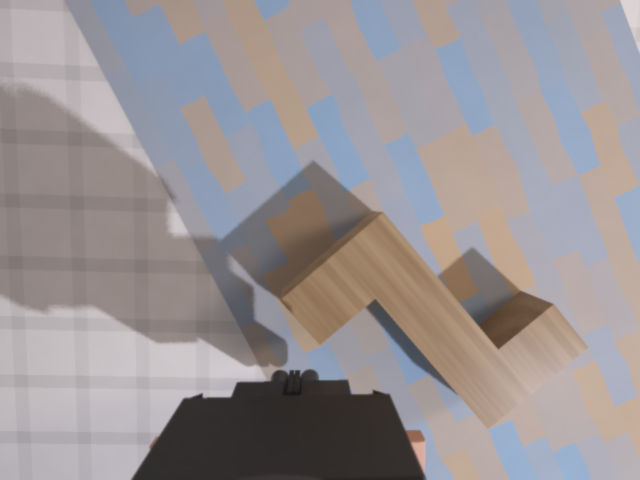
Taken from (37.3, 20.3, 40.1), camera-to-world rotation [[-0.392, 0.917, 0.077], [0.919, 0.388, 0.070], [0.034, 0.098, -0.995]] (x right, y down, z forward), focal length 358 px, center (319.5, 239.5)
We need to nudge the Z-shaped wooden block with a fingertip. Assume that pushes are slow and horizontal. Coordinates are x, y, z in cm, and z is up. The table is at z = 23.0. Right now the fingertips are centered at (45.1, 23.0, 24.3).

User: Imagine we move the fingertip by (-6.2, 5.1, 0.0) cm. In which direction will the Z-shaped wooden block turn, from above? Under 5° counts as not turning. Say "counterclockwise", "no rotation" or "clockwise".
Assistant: no rotation
